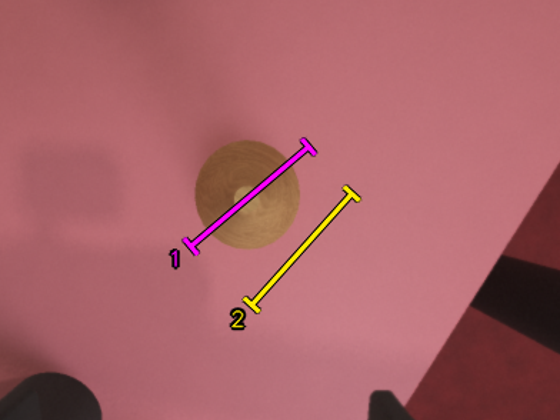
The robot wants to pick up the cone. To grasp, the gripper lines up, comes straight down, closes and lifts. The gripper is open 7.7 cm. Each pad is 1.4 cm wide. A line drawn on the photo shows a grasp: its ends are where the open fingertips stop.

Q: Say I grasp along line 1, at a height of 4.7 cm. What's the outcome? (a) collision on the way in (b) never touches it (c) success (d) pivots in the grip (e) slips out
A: c
